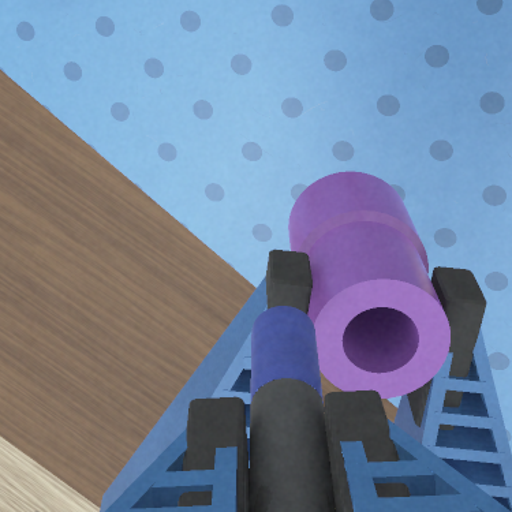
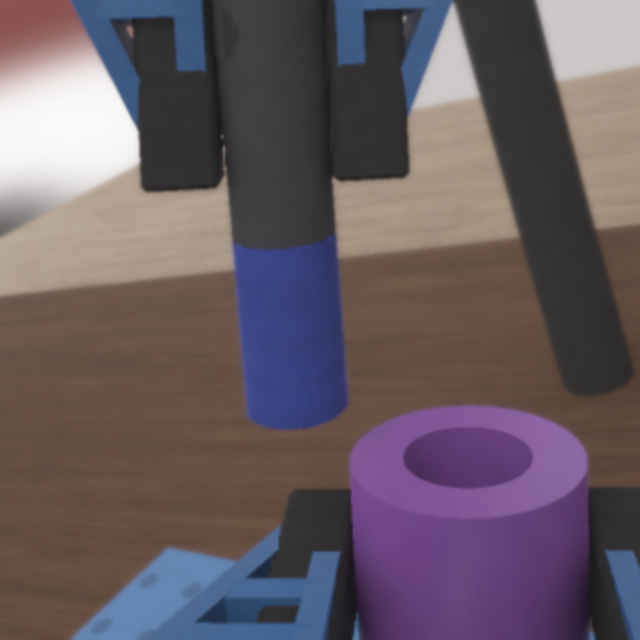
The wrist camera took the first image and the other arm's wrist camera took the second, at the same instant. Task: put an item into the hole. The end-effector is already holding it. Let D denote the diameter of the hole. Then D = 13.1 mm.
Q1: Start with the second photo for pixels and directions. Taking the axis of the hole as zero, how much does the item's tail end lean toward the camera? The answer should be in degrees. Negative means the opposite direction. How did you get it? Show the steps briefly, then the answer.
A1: Tip at (298, 408)
30 mm back along its center line: (275, 122)
If it were straight, that would be at (282, 121)
The difference has a component of 0.9 px toward the camera
At about 1.65 px/mm, that's 0.9 / 1.65 = 0.5 mm
Its tail end leans asin(0.5 / 30) = 1° that way, so its tip points away from the camera
Final answer: 1

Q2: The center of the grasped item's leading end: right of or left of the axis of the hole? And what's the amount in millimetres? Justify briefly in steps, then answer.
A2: Tip at (298, 408), hole at (467, 455)
Gap along the axis ≈ 4.2 mm
Pushed straight in, it lands at (300, 447)
Its miss has a component of 167.0 px left
Scale that way ≈ 9.8 px/mm
Offset = 167.0 / 9.8 = 17.0 mm
Final answer: 17.0 mm left

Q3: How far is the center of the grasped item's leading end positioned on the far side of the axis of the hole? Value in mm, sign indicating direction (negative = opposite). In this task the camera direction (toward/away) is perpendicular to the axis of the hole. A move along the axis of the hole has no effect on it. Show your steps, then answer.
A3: The second photo: tip at (298, 408), hole at (467, 455)
The first photo: tip at (283, 332), hole at (380, 340)
Let g be the gap along the axis, d the offset away from the second photo's camera, and s the offset to the right in the second photo
s ≈ -17.0 mm
In the second photo it looks 4.7 mm out along the axis: 0.89 g + 0.45 d + 0.04 s = 4.7
In the first photo it looks -4.9 mm out along the axis: 0.58 g - 0.78 d + 0.26 s = -4.9
Solving: g = 4.2 mm, d = 3.7 mm
Final answer: 3.7

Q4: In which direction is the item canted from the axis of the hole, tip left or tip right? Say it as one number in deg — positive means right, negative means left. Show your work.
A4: Tip at (298, 408)
30 mm back along its center line: (275, 122)
If it were straight, that would be at (282, 121)
The difference has a component of 6.3 px left
At about 10.14 px/mm, that's 6.3 / 10.14 = 0.6 mm
Its tail end leans asin(0.6 / 30) = 1° that way, so its tip points right
Final answer: 1
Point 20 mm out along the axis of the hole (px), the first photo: (403, 420)
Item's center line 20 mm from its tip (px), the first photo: (287, 415)
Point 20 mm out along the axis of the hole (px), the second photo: (461, 262)
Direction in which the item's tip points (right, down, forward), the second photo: [0.06, 0.99, 0.15]
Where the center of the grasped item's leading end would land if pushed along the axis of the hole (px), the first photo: (282, 317)
